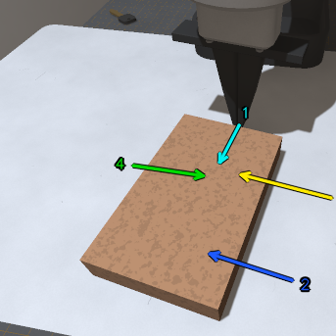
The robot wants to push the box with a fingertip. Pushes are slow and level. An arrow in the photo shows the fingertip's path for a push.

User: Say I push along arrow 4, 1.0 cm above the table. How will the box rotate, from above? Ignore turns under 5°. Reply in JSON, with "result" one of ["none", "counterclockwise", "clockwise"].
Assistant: {"result": "clockwise"}
